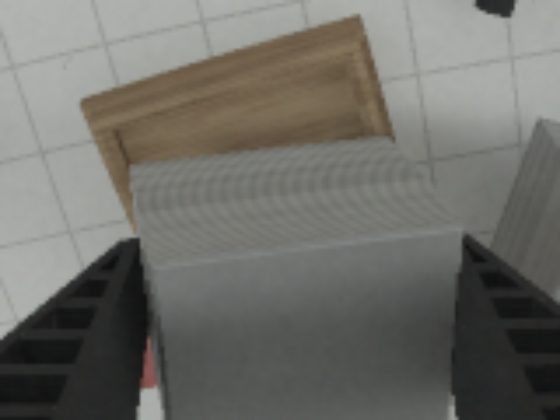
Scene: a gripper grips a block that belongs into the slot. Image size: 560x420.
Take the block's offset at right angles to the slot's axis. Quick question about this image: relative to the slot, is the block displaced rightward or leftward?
It's displaced rightward.

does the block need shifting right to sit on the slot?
no

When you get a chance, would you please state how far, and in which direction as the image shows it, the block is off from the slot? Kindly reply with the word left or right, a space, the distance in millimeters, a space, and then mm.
right 1.3 mm

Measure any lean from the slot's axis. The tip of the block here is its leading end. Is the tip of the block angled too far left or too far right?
Too far left

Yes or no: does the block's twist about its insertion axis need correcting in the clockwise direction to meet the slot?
No

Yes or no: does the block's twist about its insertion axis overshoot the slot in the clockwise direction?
Yes

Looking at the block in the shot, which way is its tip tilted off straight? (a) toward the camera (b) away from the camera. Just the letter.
b
